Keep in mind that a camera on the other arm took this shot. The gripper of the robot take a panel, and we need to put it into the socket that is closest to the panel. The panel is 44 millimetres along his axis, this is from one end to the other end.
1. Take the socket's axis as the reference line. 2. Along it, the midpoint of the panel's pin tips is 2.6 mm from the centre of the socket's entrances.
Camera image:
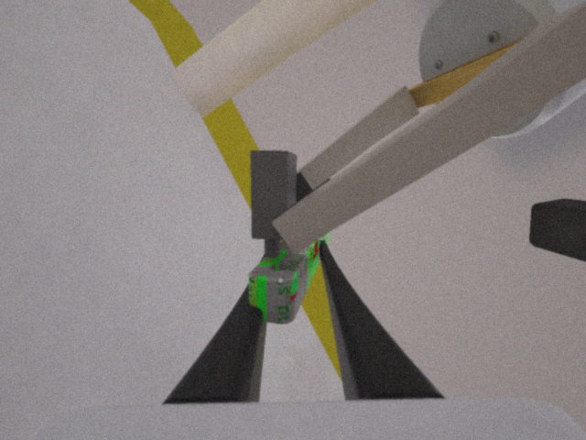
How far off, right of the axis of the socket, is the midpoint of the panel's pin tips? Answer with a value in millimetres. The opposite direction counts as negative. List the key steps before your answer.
Leading end at [278, 243], socket at [289, 252]
Gap along the axis ≈ 2.6 mm
Pushed straight in, it lands at [277, 247]
Its miss has a component of 12.0 px left
Scale that way ≈ 2.03 px/mm
Offset = 12.0 / 2.03 = 5.9 mm
Final answer: -5.9
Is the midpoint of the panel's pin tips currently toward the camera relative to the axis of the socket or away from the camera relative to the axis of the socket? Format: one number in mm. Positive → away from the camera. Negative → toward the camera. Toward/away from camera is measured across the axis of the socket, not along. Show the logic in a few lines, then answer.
Leading end at [278, 243], socket at [289, 252]
Gap along the axis ≈ 2.6 mm
Pushed straight in, it lands at [277, 247]
Its miss has a component of 4.8 px away from the camera
Scale that way ≈ 0.65 px/mm
Offset = 4.8 / 0.65 = 7.4 mm
Final answer: 7.4
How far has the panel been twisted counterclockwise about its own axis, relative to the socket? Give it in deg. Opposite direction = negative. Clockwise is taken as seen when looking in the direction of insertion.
10
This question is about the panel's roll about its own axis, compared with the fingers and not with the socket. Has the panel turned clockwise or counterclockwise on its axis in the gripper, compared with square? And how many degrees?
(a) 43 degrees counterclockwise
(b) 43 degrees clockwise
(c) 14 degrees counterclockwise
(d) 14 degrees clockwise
d
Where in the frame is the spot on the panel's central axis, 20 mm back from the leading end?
[278, 203]
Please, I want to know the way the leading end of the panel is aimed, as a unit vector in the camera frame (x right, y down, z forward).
[-0.02, 0.98, 0.21]
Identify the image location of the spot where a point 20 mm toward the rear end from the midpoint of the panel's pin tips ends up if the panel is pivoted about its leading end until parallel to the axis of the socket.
[278, 203]
